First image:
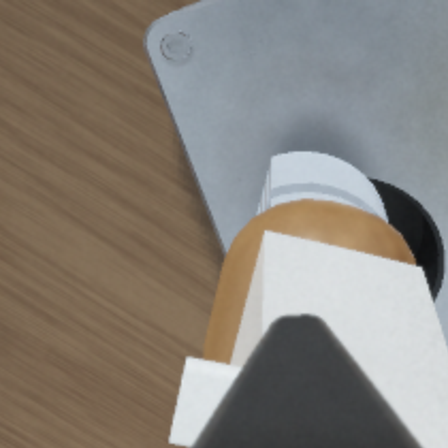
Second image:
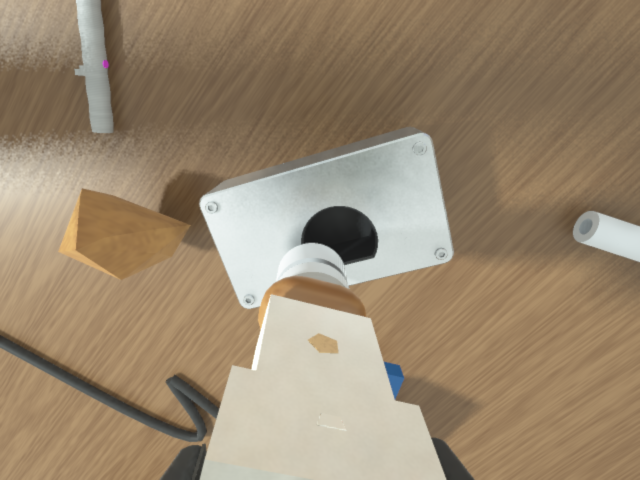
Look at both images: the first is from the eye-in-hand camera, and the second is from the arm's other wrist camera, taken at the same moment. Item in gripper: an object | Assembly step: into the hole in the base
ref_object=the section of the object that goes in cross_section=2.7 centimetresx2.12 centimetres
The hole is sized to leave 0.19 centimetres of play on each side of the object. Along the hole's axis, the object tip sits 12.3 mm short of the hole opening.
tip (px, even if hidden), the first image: (302, 227)
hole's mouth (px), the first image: (353, 265)
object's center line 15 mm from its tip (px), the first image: (304, 264)
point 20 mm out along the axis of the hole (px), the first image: (358, 305)
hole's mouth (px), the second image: (339, 243)
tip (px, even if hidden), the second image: (311, 273)
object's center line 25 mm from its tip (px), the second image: (312, 303)
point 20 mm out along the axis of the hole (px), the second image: (338, 262)
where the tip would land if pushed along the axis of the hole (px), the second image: (313, 261)
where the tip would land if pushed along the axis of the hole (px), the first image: (302, 207)
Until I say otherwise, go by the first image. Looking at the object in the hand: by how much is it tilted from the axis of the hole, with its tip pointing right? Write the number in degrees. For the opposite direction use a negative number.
-1
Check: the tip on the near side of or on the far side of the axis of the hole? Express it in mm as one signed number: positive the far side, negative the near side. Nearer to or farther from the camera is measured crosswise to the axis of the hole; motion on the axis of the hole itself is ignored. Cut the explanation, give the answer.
-11.3
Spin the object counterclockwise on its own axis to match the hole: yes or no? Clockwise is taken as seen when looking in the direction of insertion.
yes
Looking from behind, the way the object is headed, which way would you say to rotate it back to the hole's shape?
Counterclockwise.
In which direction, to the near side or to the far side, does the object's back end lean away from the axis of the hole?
far side
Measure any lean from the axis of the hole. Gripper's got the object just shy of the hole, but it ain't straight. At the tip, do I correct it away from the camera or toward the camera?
Away
